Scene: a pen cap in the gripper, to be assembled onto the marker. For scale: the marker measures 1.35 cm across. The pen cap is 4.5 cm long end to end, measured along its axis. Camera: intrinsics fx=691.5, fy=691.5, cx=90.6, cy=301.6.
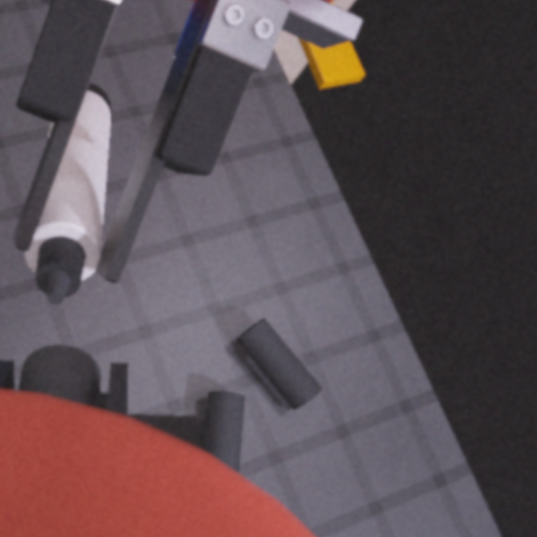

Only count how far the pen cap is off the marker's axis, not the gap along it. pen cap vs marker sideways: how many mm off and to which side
3.8 mm, right
